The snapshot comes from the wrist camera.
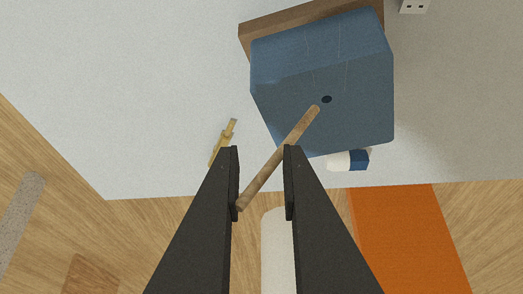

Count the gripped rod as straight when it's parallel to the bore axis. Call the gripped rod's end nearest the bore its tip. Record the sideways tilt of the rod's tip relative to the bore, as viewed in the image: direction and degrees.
Right, 31°
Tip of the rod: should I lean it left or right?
Left.
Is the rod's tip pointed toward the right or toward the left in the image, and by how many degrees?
Toward the right, 31°
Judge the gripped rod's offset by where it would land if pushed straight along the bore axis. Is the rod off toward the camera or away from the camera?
toward the camera
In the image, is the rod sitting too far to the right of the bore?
No
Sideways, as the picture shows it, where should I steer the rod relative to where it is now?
Further right
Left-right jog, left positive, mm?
-5.8 mm
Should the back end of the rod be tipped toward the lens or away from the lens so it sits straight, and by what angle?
Away from the lens, 12°
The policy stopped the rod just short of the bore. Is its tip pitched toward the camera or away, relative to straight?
Its tip is pitched away from the camera.
